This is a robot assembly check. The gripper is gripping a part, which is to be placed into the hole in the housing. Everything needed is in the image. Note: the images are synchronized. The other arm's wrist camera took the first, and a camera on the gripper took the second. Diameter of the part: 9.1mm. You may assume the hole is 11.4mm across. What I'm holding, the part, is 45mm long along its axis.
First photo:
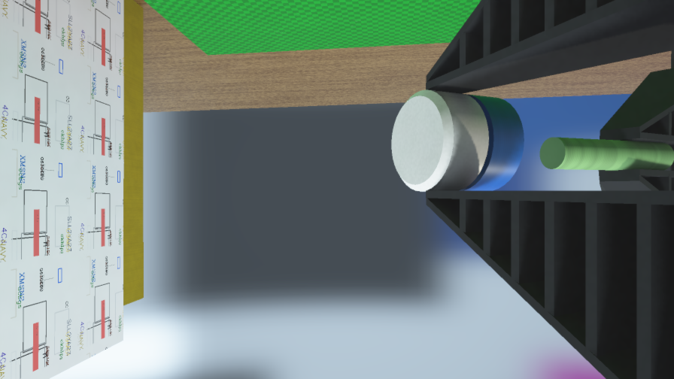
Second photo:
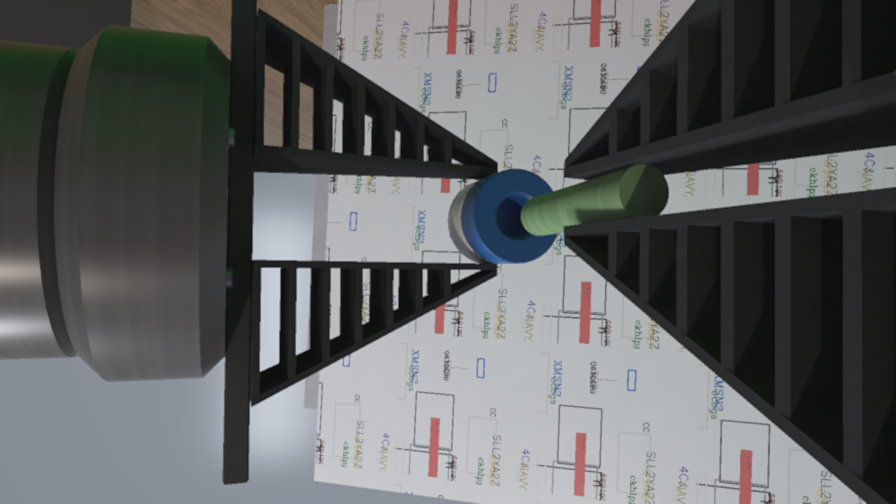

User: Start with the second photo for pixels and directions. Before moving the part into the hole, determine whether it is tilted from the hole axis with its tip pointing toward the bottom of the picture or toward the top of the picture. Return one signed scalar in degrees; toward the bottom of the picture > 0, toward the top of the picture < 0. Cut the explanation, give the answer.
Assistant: 0.9
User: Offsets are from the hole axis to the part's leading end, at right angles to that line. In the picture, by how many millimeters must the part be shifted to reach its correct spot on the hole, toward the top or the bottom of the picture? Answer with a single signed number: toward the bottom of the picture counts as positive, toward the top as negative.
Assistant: -1.1 mm
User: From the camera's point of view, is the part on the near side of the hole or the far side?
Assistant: The near side.
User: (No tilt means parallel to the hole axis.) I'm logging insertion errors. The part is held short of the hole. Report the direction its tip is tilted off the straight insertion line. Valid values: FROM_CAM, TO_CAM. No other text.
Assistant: FROM_CAM
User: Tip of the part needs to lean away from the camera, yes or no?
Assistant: No
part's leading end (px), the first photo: [552, 153]
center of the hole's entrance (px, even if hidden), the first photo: [488, 144]
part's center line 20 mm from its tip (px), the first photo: [602, 154]
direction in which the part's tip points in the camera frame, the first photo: [-0.93, 0.00, -0.36]
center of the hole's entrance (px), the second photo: [518, 215]
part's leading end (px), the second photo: [539, 216]
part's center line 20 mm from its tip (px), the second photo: [576, 207]
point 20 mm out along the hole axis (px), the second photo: [552, 208]
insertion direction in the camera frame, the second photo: [-0.28, 0.03, 0.96]
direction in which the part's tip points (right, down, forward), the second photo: [-0.22, 0.03, 0.97]
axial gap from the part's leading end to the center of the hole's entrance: 20.4 mm
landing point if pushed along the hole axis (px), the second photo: [505, 222]
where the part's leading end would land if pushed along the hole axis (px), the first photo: [497, 150]
